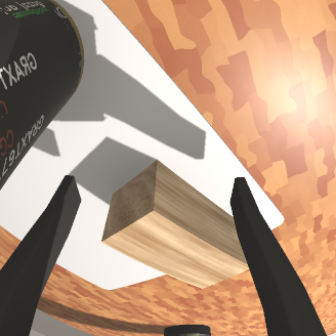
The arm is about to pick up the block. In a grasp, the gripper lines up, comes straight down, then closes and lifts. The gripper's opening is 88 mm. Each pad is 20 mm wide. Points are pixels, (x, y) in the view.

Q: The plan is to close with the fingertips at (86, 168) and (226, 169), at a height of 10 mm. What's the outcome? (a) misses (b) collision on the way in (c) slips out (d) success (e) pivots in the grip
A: c
